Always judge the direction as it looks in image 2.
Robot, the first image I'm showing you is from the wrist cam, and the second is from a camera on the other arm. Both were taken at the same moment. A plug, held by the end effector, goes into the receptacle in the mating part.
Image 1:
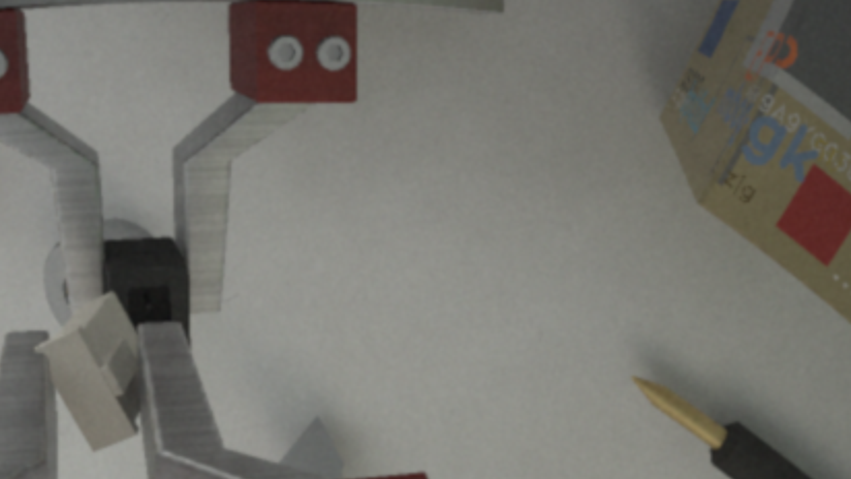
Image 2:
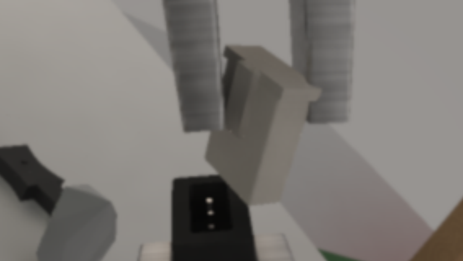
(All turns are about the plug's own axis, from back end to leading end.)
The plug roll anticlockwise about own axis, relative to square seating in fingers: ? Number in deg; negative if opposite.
26

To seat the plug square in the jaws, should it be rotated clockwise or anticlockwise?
Clockwise
